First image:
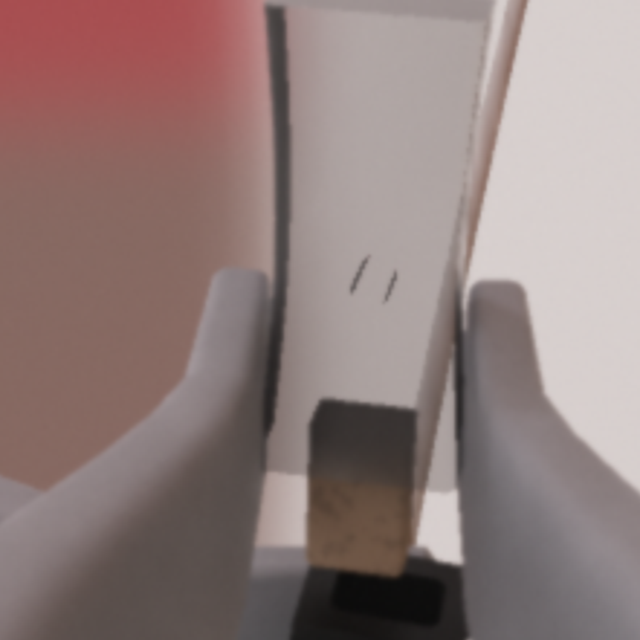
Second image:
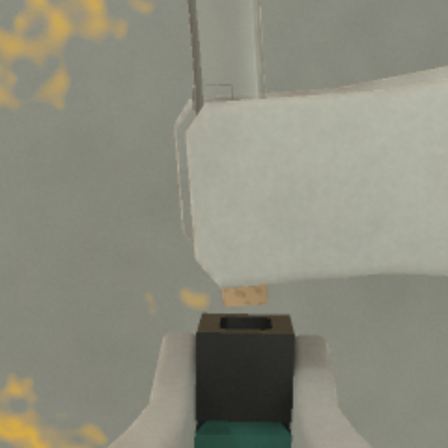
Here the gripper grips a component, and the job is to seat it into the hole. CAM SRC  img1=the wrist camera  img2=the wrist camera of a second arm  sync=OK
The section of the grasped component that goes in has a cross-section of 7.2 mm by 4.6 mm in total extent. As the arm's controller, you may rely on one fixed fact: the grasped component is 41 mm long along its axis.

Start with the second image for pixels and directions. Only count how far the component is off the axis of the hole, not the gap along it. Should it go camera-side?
No.

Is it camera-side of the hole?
Yes.

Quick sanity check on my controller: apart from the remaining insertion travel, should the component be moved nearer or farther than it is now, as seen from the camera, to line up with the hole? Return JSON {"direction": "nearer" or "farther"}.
{"direction": "farther"}

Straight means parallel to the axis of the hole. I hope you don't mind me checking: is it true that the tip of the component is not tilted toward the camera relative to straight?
Yes

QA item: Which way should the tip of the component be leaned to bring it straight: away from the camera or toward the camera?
The tip should be leaned 5° toward the camera.

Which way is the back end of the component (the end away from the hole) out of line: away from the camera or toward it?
Toward it

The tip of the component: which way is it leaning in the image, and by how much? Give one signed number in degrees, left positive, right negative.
-5°

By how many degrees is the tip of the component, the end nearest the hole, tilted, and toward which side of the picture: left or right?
5° to the right

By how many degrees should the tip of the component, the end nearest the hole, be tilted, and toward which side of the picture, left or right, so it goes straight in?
5° to the left
